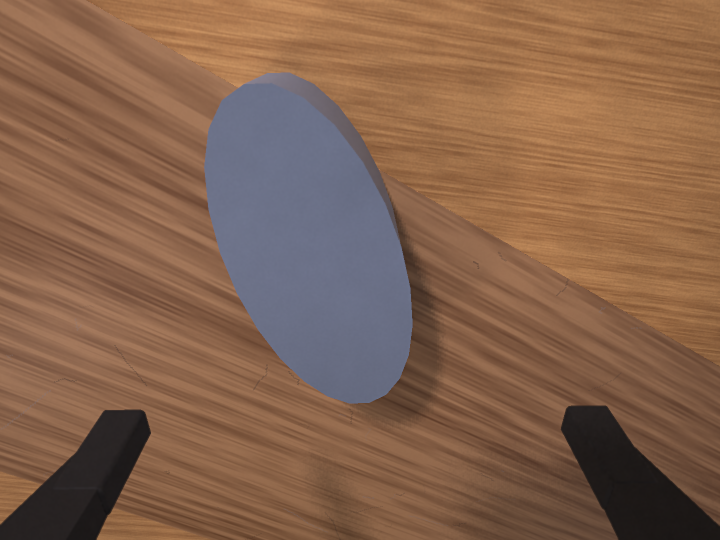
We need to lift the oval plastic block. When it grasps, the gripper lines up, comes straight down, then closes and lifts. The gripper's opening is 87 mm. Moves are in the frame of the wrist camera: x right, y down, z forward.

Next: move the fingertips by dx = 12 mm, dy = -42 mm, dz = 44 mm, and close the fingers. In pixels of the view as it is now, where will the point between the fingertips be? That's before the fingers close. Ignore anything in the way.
(397, 236)

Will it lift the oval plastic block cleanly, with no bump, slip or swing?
No.

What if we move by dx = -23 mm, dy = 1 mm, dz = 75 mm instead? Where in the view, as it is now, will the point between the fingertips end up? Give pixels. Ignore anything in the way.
(296, 357)

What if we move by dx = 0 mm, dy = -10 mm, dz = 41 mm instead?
(357, 341)

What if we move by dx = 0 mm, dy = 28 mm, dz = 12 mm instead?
(357, 519)

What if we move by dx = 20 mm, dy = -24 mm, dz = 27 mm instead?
(431, 296)

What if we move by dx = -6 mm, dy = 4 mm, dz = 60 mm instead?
(340, 375)

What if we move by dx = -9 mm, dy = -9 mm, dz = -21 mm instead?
(299, 405)

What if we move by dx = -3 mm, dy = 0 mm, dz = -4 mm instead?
(340, 425)
